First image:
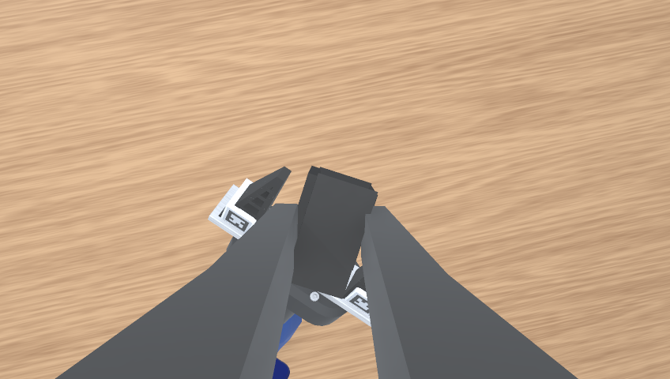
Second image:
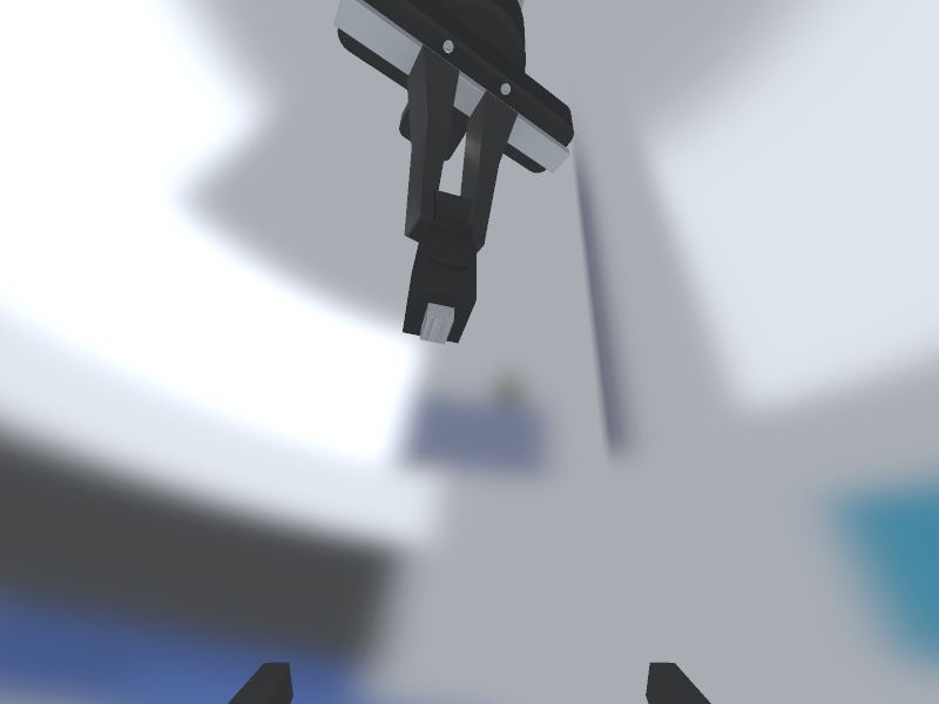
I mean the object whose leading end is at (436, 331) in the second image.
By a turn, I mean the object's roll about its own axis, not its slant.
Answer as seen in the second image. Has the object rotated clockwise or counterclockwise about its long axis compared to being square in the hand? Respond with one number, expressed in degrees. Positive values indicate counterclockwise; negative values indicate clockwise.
16.3
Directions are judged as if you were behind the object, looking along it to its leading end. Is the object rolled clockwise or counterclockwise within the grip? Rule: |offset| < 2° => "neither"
clockwise
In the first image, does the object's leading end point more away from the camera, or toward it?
away
